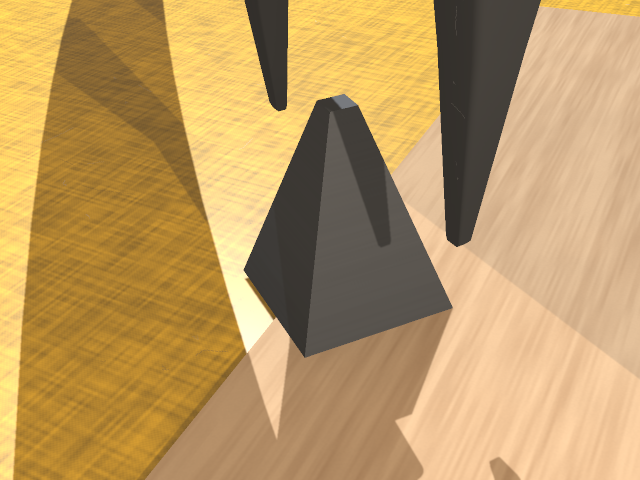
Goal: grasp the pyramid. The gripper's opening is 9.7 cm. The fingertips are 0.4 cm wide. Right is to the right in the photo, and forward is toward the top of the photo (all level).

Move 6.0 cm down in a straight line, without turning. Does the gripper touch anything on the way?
Yes.
